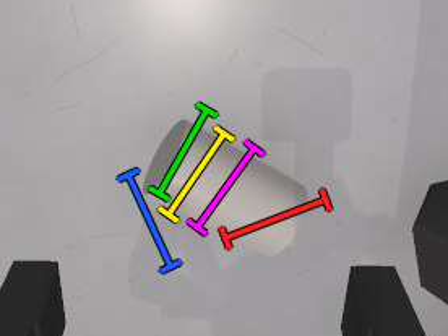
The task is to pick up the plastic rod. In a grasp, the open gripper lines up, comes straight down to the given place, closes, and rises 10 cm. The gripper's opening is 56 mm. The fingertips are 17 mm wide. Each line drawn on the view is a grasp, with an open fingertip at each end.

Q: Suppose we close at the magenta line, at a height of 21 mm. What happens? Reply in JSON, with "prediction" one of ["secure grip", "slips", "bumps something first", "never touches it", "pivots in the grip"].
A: {"prediction": "secure grip"}
